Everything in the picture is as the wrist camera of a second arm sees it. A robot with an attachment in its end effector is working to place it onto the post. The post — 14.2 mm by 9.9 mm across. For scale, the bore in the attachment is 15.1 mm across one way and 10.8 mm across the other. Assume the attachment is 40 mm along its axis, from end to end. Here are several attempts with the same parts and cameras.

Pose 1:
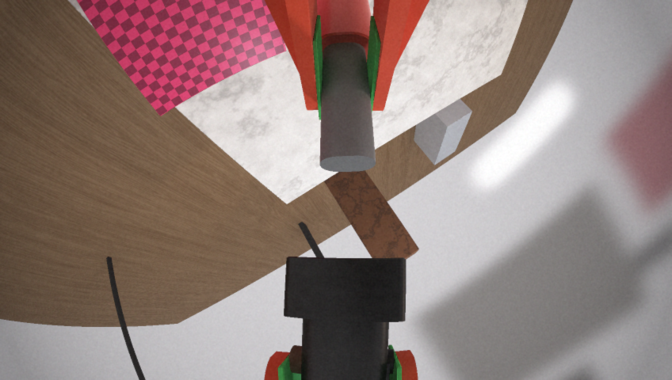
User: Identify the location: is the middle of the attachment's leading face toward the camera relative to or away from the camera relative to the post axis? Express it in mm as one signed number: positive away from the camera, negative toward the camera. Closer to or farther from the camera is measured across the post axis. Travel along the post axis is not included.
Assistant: 0
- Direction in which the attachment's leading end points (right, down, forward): [0.03, -0.95, 0.32]

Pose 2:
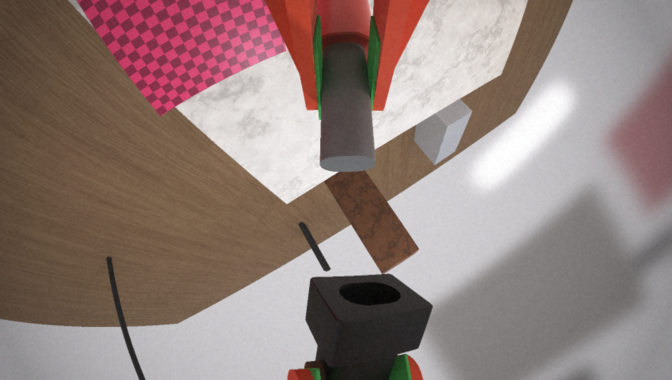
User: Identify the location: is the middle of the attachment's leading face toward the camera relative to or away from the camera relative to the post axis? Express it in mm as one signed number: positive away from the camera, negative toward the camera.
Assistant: 1
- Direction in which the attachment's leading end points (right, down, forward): [0.14, -0.98, -0.11]

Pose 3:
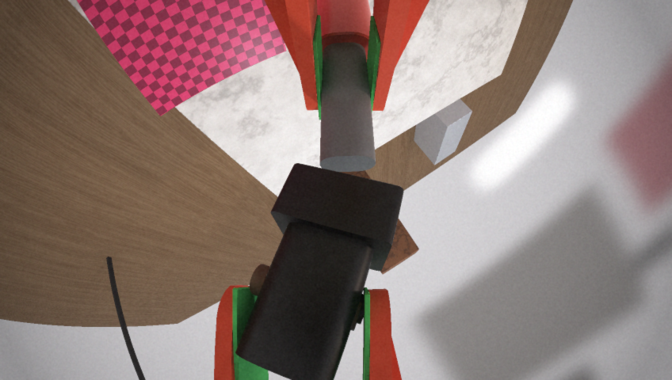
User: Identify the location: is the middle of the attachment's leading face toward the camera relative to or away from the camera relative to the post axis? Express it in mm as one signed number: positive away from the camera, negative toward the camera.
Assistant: -2
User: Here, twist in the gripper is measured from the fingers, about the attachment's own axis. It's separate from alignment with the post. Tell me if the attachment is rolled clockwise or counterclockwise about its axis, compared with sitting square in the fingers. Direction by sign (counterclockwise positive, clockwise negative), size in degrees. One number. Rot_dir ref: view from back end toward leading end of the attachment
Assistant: -2
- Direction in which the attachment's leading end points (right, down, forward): [0.31, -0.82, 0.49]

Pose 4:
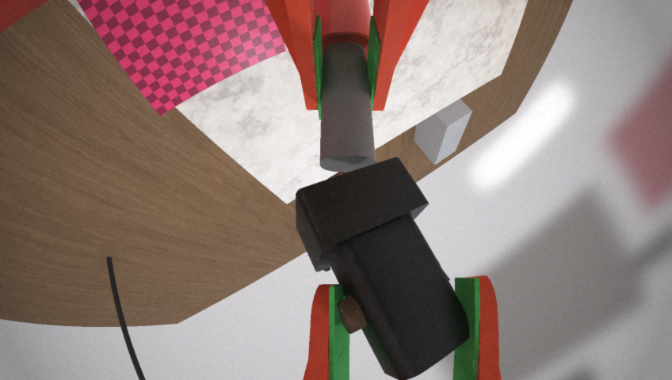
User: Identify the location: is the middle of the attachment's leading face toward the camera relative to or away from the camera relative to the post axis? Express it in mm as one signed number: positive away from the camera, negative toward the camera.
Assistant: -3
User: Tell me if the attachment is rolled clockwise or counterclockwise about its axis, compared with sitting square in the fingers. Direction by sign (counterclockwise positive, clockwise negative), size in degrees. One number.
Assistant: -23
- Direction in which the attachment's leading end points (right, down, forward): [-0.42, -0.81, 0.40]
